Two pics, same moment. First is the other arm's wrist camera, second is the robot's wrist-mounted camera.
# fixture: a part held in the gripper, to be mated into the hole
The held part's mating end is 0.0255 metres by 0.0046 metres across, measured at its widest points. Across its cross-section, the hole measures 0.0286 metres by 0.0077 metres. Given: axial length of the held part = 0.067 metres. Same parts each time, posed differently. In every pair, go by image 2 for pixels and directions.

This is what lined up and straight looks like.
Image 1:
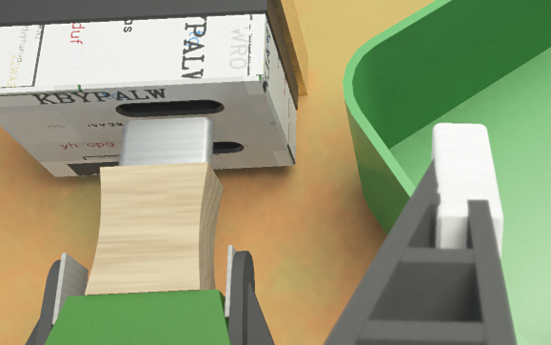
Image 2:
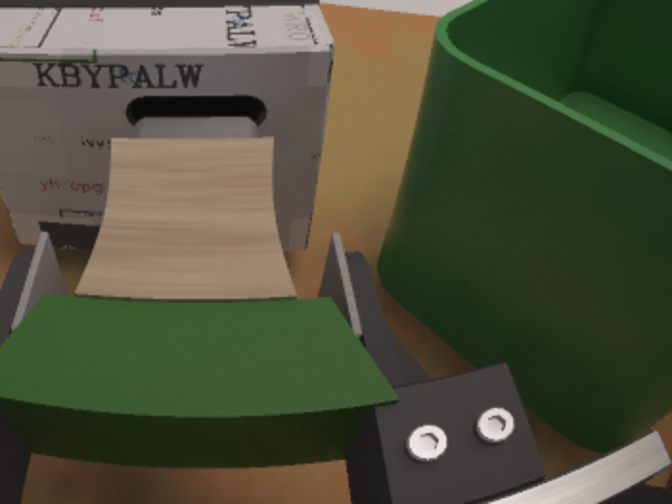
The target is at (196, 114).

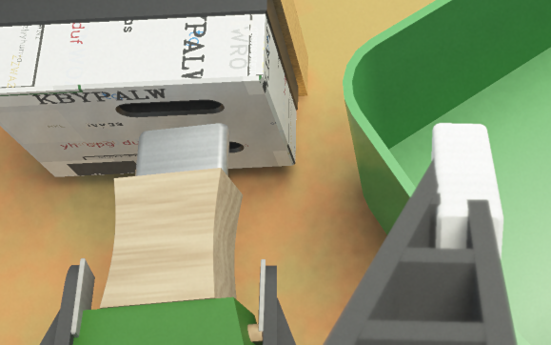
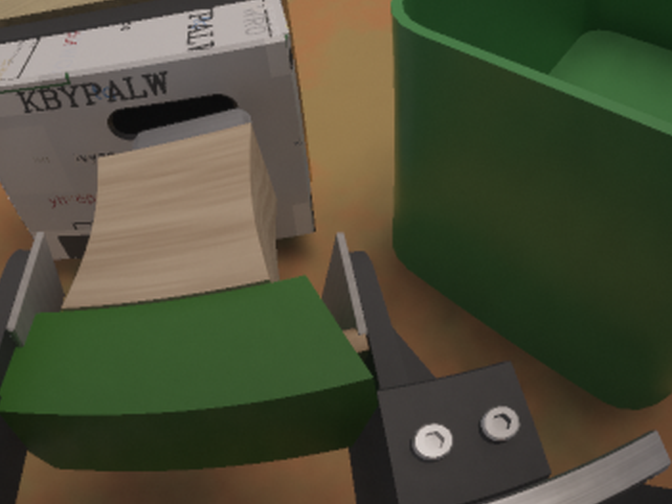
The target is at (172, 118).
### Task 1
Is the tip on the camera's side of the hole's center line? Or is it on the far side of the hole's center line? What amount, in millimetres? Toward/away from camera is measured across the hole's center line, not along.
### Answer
4.0 mm to the camera's side

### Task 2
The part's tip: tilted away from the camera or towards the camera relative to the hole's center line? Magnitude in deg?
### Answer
2° away

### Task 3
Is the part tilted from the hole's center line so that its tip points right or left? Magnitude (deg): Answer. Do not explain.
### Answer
0°

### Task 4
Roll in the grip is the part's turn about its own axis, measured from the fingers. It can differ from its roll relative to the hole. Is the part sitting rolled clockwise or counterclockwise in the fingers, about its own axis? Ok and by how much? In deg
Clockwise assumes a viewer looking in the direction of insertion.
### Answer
16° counterclockwise

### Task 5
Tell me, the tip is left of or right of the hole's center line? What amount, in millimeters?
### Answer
4.4 mm right

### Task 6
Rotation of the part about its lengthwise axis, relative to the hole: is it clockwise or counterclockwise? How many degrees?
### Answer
6° counterclockwise

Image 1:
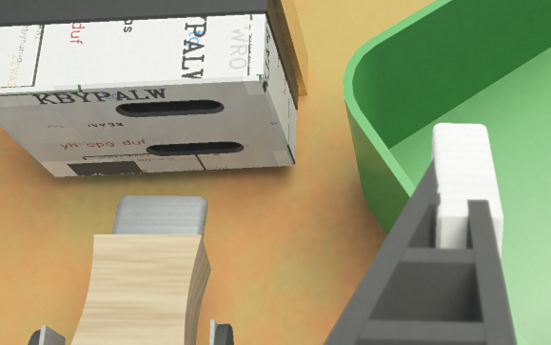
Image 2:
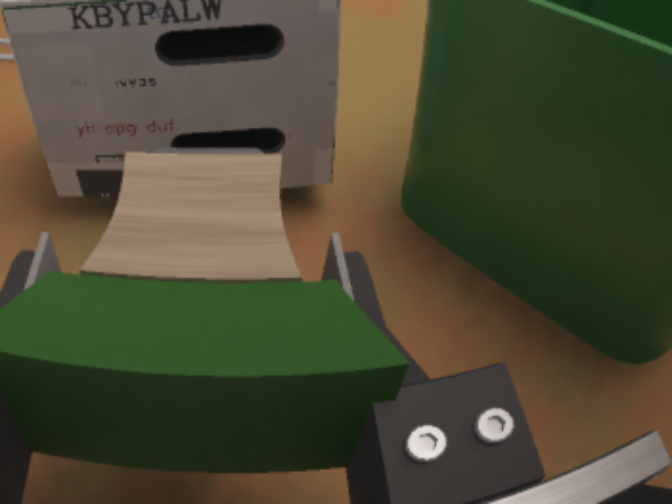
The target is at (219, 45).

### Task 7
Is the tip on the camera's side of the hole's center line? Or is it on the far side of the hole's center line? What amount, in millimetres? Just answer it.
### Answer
15.8 mm to the far side

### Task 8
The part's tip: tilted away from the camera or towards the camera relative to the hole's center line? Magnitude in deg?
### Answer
12° away

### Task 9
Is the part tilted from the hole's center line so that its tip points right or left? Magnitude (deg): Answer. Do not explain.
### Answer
2° right

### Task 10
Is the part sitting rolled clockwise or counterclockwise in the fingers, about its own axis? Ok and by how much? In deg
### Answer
0°

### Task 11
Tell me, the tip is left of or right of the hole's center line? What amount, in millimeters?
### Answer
3.0 mm left

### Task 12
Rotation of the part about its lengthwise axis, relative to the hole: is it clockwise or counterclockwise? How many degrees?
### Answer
4° clockwise
